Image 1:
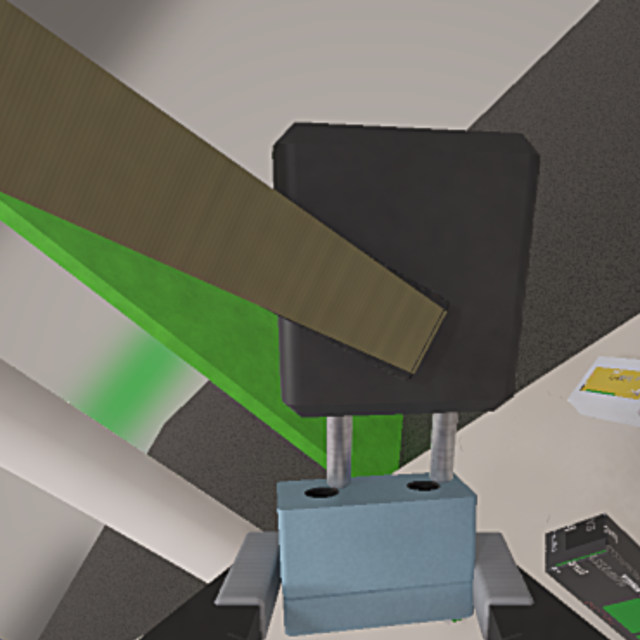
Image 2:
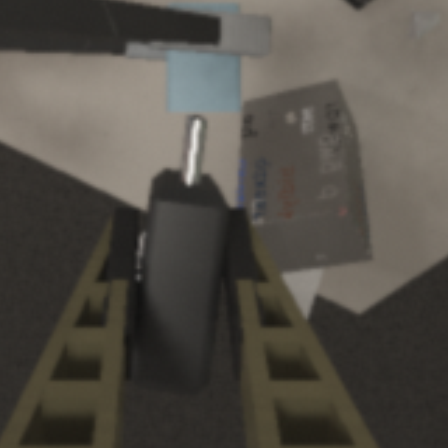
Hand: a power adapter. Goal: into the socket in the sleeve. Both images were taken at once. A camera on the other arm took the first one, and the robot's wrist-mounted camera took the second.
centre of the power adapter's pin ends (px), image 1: (390, 482)
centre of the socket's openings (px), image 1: (373, 488)
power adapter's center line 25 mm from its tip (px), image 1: (395, 347)
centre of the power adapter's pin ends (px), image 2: (196, 116)
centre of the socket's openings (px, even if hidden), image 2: (200, 110)
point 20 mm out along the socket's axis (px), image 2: (201, 196)
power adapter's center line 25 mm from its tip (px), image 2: (183, 221)
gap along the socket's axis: 1 mm
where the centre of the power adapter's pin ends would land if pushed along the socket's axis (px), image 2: (196, 110)
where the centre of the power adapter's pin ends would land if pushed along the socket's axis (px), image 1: (390, 489)
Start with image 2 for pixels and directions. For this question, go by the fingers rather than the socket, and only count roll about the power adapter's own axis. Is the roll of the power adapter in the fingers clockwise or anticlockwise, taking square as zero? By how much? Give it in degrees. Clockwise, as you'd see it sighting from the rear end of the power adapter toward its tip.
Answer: 0°
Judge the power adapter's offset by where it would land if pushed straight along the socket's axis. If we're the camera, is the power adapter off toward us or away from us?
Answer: away from us
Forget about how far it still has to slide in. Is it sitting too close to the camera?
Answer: No
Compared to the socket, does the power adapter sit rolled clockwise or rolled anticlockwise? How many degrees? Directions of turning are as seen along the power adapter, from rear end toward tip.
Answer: 0°
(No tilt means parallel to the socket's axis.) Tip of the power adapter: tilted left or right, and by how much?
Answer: Right by 7°
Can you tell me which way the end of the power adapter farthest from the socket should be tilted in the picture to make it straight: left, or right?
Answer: Right
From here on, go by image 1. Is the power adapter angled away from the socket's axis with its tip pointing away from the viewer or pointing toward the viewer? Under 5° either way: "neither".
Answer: away
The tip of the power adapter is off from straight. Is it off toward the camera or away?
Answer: away
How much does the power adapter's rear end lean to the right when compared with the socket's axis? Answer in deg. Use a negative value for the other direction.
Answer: 2
